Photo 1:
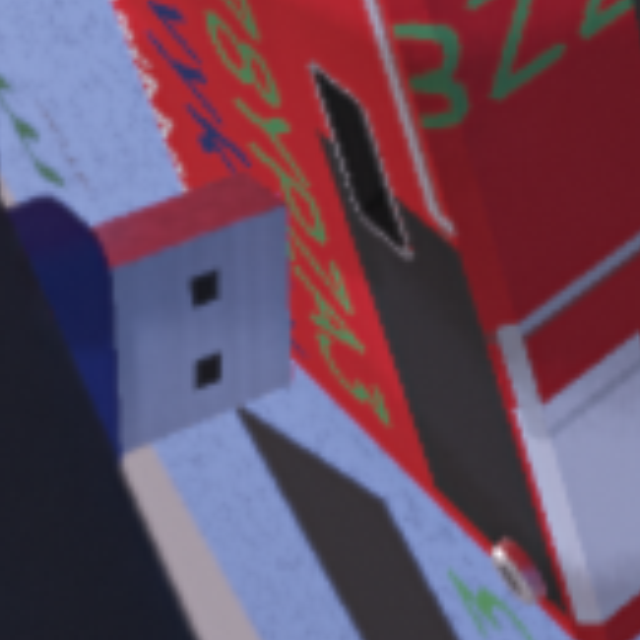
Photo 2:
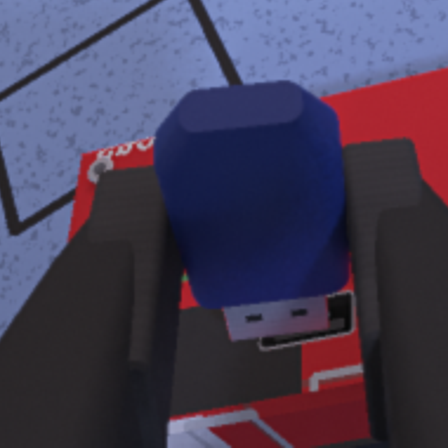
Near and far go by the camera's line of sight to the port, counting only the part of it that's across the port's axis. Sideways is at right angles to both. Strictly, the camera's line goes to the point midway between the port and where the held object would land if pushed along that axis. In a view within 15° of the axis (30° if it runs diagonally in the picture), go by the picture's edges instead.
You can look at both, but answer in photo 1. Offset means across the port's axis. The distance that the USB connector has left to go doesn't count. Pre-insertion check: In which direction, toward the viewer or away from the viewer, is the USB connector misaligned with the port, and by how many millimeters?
Toward the viewer, 2 mm
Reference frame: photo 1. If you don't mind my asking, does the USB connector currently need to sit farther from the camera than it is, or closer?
farther
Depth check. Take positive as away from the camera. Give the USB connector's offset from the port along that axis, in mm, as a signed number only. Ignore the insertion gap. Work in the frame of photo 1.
-2
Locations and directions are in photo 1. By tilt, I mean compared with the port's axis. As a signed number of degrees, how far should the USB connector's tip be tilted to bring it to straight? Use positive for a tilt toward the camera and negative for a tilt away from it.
+14.1°
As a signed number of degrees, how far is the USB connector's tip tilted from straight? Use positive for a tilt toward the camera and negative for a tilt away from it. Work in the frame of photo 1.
-14.1°
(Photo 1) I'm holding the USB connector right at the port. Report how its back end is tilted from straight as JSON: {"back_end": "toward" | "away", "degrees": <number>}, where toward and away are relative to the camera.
{"back_end": "toward", "degrees": 14.1}
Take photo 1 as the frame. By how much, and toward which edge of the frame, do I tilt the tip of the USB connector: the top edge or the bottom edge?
12.1° toward the top edge
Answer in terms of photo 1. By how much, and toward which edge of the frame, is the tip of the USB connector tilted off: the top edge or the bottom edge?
12.1° toward the bottom edge
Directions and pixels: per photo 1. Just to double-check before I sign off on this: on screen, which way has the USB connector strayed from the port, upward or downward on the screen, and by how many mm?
Downward, 2 mm
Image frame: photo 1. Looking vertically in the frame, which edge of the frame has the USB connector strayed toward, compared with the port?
The bottom edge
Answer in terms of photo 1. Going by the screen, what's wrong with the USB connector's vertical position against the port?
It's low
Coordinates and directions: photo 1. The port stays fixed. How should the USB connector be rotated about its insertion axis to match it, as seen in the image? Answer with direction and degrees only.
clockwise 4.4 degrees
